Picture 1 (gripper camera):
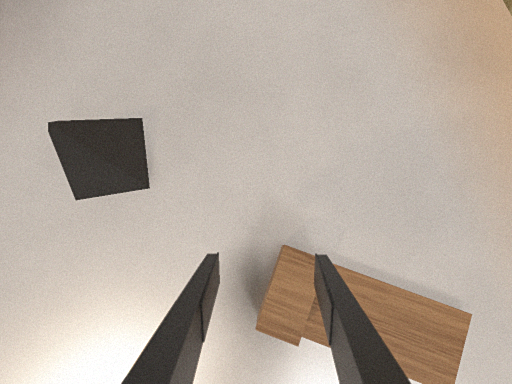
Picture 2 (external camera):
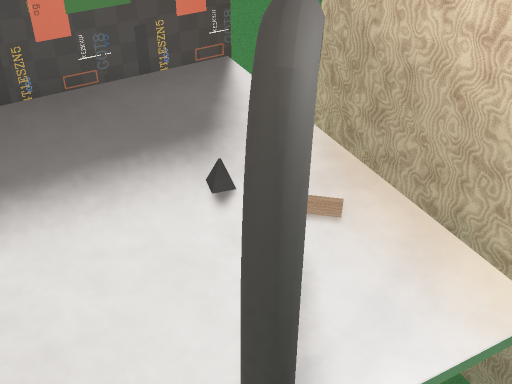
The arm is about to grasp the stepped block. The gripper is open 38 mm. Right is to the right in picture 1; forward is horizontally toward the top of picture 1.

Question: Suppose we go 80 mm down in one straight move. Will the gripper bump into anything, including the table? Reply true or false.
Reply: true
